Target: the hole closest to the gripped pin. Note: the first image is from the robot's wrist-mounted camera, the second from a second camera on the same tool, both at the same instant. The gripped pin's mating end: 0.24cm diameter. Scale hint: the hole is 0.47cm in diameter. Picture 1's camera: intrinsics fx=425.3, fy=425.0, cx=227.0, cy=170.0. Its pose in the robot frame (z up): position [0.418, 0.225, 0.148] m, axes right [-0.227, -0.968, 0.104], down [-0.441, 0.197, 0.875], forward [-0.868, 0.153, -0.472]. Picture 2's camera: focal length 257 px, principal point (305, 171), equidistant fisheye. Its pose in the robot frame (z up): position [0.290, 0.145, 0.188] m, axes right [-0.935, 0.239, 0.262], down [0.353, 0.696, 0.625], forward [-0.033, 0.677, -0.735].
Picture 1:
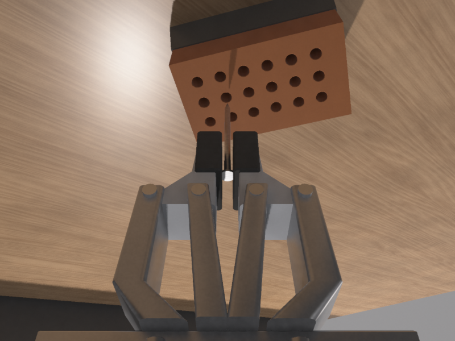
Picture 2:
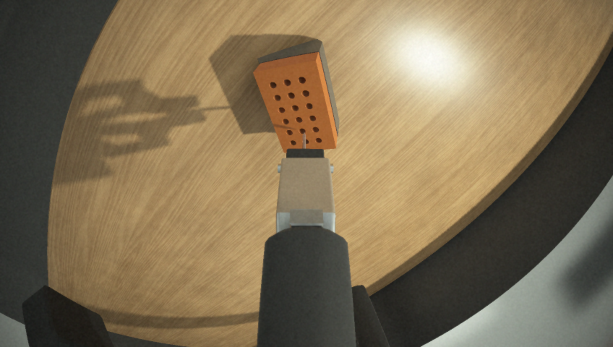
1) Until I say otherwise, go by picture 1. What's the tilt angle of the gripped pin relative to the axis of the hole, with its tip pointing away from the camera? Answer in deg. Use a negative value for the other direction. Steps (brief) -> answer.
Tip at (227, 103)
30 mm back along its center line: (227, 153)
If it were straight, that would be at (227, 143)
The difference has a component of 10.1 px farther from the camera
At about 2.23 px/mm, that's 10.1 / 2.23 = 4.5 mm
Its tail end leans asin(4.5 / 30) = 9° that way, so its tip points closer to the camera
Final answer: -9
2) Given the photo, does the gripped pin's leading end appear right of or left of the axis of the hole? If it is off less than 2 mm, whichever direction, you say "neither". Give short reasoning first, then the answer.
Tip at (227, 103), hole at (226, 97)
Gap along the axis ≈ 2.2 mm
Pushed straight in, it lands at (227, 101)
Its miss has a component of 1.3 px right
Scale that way ≈ 2.36 px/mm
Offset = 1.3 / 2.36 = 0.6 mm
Final answer: neither
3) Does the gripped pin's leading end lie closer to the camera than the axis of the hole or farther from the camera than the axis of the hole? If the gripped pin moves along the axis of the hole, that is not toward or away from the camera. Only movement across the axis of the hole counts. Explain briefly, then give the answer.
Picture 1: tip at (227, 103), hole at (226, 97)
Picture 2: tip at (304, 132), hole at (302, 131)
Let g be the gap along the axis, d the offset away from picture 1's camera, and s the offset to the right in picture 1
s ≈ 0.6 mm
In picture 1 it looks 2.5 mm out along the axis: 0.47 g + 0.88 d = 2.5
In picture 2 it looks 0.7 mm out along the axis: 0.62 g - 0.16 d - 0.77 s = 0.7
Solving: g = 2.3 mm, d = 1.6 mm
Final answer: Farther
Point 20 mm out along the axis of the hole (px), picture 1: (226, 122)
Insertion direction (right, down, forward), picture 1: [0.00, -0.61, 0.79]
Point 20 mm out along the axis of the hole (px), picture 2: (297, 149)
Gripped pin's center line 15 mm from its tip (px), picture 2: (304, 146)
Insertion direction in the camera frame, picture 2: [0.15, -0.72, 0.68]
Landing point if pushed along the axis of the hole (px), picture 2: (304, 130)
